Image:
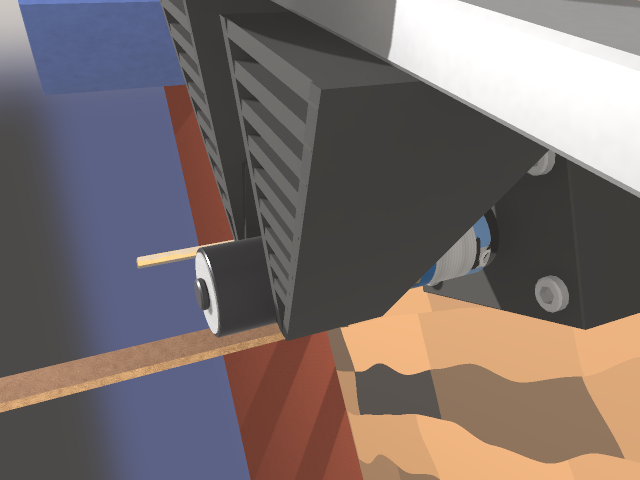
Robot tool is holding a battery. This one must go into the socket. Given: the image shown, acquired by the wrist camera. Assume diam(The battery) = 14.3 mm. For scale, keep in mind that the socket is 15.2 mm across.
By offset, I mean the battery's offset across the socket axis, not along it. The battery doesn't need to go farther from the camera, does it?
Yes, it does.

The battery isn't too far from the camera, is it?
No, it isn't.
